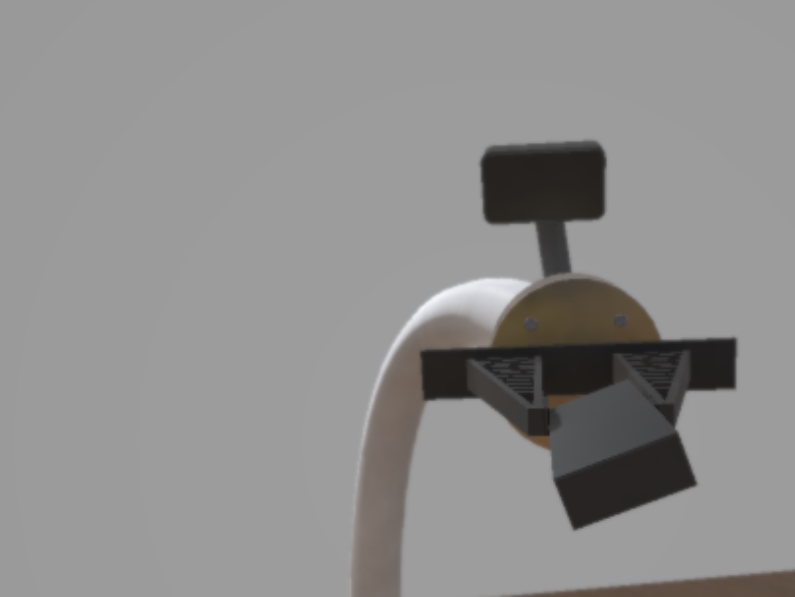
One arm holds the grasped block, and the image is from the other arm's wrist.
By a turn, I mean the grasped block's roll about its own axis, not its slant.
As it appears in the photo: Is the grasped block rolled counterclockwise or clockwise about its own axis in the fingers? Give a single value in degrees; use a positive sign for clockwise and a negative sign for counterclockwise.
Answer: -19.5

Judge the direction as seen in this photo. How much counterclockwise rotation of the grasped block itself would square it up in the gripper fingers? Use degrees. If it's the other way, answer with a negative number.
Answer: -19.5
